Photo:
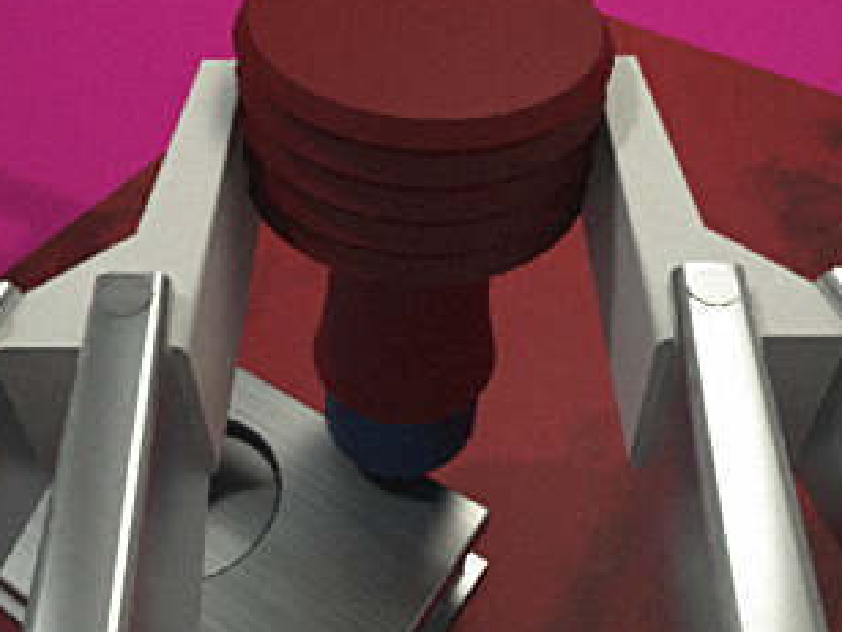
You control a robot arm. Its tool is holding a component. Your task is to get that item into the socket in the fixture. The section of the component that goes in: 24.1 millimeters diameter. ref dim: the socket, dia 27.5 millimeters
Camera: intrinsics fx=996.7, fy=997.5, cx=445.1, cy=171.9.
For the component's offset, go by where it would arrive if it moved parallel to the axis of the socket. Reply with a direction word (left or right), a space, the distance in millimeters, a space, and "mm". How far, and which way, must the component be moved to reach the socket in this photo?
left 34.6 mm
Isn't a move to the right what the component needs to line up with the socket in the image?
No
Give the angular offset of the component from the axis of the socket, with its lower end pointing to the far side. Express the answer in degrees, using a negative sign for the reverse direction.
-1
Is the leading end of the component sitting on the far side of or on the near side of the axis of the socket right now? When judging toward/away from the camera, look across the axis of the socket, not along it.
far side
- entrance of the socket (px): (187, 494)
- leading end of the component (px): (400, 415)
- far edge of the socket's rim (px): (181, 420)
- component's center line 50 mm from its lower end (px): (416, 179)
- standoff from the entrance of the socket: 3.5 mm
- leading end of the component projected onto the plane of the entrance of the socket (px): (400, 427)
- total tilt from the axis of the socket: 4°
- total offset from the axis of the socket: 34.8 mm
